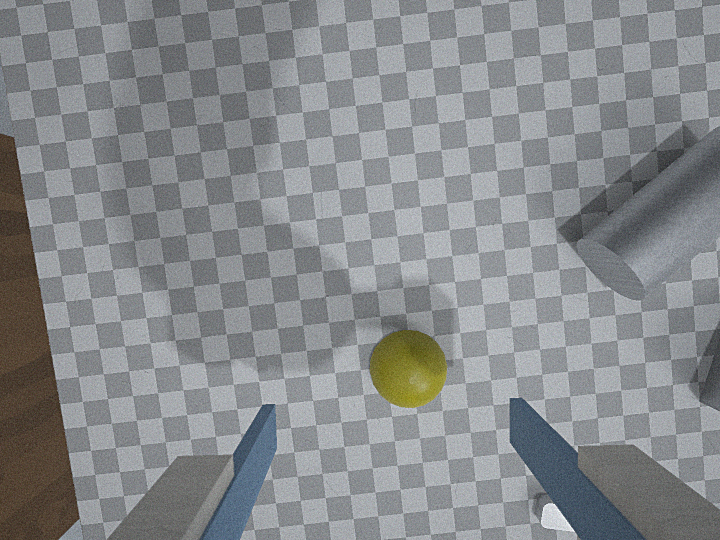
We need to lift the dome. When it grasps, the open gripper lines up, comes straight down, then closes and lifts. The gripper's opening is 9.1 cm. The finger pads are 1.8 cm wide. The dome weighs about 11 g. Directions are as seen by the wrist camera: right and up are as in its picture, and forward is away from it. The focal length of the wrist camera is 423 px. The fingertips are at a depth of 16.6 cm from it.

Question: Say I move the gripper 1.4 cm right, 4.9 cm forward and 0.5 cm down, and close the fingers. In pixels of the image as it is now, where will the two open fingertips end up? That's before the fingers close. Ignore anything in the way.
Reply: (323, 399) and (502, 395)

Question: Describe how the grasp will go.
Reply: It slips out of the fingers as they lift.
